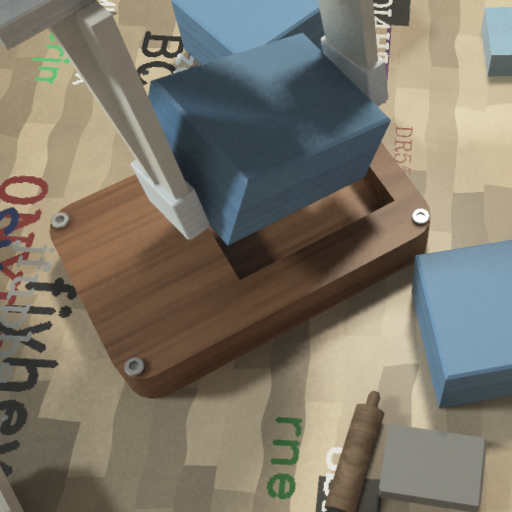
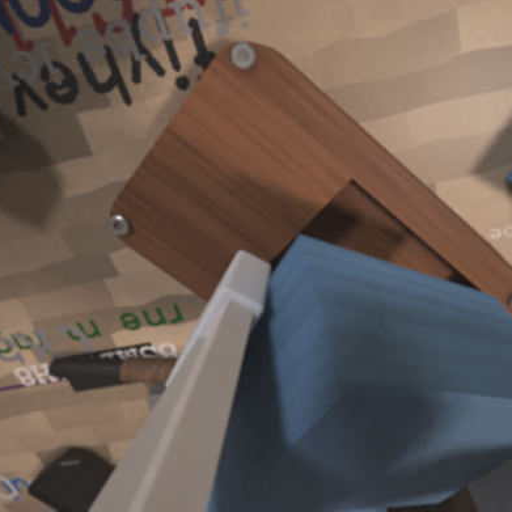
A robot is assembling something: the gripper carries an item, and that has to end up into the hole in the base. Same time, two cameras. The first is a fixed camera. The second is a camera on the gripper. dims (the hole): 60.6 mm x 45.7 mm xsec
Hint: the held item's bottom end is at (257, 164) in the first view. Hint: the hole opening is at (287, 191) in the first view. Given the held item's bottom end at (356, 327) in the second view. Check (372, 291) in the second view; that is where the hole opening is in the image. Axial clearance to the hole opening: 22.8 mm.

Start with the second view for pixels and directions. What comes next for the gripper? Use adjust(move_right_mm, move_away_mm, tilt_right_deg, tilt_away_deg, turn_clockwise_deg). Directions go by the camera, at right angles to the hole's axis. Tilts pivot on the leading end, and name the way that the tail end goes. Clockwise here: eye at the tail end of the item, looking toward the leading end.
adjust(5.8, 7.0, -11, -17, 11)
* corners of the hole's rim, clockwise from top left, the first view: (180, 181), (329, 111), (394, 200), (239, 280)
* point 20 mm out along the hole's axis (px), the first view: (282, 157)
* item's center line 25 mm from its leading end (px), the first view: (274, 109)
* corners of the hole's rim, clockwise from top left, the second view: (351, 177), (495, 302), (388, 382), (251, 281)
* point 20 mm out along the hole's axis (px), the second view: (381, 338)
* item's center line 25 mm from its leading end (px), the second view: (398, 440)
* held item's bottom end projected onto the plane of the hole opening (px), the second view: (350, 275)
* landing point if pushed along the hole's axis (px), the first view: (264, 202)
